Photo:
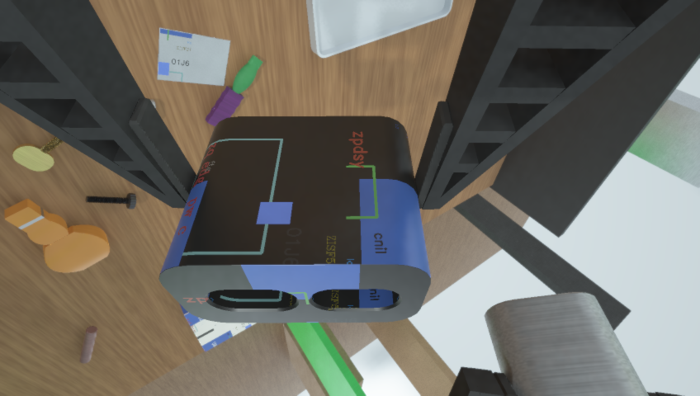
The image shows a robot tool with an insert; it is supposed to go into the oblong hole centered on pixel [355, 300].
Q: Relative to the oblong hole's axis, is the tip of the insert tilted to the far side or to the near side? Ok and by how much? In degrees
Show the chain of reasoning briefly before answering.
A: If it were straight, the insert would be seen about 71° from end-on
It's seen about 69° from end-on
Its rear end leans 71 - 69 = 2° to the near side, so its tip points to the far side
Answer: far side, 2°

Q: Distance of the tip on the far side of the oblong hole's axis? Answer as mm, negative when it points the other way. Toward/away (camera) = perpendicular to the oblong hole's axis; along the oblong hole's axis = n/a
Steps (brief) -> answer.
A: Tip at (537, 307), oblong hole at (355, 300)
Gap along the axis ≈ 8.9 mm
Pushed straight in, it lands at (521, 261)
Its miss has a component of 20.6 px to the near side
Scale that way ≈ 2.07 px/mm
Offset = 20.6 / 2.07 = 10.0 mm
Answer: -10.0

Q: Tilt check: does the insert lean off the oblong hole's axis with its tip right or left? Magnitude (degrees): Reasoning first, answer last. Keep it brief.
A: Tip at (537, 307)
10 mm back along its center line: (563, 368)
If it were straight, that would be at (559, 369)
The difference has a component of 2.6 px right
At about 7.01 px/mm, that's 2.6 / 7.01 = 0.4 mm
Its rear end leans asin(0.4 / 10) = 2° that way, so its tip points left
Answer: left, 2°

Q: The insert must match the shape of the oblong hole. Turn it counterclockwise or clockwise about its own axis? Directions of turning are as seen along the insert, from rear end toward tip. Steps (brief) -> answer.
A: Across its tip, its midline runs from (484, 313) to (593, 300)
Matched to the oblong hole, that would run from (486, 308) to (588, 305)
So it's rolled about 13° counterclockwise
Answer: clockwise

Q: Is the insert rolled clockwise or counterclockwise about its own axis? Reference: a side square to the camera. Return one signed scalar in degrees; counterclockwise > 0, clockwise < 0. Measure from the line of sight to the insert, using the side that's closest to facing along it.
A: -17

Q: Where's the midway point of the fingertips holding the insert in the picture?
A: (582, 393)

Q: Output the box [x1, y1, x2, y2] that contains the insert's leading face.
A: [484, 291, 594, 321]

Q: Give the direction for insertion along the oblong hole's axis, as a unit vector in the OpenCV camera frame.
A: [0.00, -0.78, 0.63]

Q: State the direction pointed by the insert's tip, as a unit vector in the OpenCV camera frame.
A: [-0.03, -0.74, 0.68]

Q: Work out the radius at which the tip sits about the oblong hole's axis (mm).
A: 36.1 mm
